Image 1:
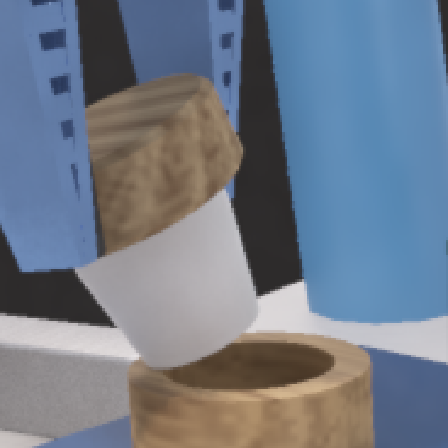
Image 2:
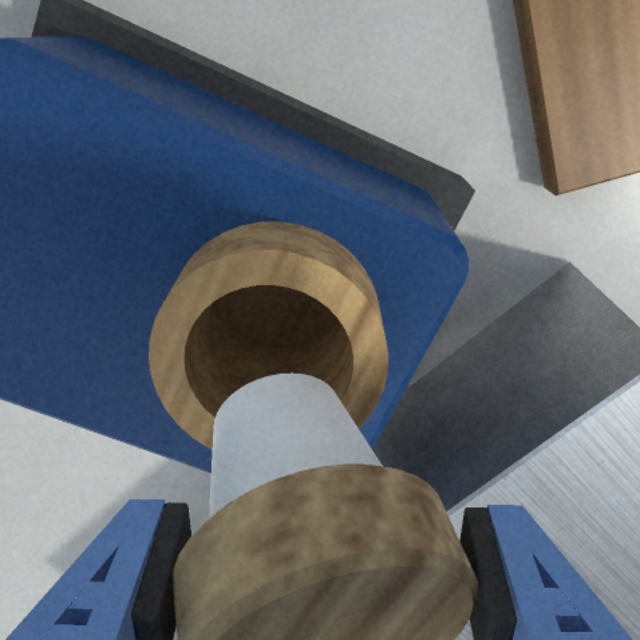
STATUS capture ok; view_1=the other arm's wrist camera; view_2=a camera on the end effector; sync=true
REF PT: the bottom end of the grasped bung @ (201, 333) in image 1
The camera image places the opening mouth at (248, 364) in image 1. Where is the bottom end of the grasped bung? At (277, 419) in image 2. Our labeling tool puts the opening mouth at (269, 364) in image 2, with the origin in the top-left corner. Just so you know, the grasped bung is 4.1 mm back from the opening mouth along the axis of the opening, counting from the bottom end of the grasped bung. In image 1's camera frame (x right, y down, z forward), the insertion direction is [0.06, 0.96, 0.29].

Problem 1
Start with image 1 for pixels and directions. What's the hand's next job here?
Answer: Swing the grasped bung's tail end 21° right and 7° away from the camera, pivoting on its leading end. Shift the grasped bung 5.6 mm right and 1.2 mm toward the camera. Then slide it straight in.
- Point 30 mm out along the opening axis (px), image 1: (235, 122)
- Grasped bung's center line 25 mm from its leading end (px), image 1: (113, 156)
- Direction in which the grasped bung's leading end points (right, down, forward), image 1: [0.42, 0.83, 0.37]
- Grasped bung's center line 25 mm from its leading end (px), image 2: (329, 610)
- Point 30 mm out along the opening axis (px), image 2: (243, 524)
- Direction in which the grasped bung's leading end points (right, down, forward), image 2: [-0.27, -0.62, 0.74]
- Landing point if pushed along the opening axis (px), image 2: (279, 402)
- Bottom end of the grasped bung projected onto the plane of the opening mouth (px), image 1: (203, 364)
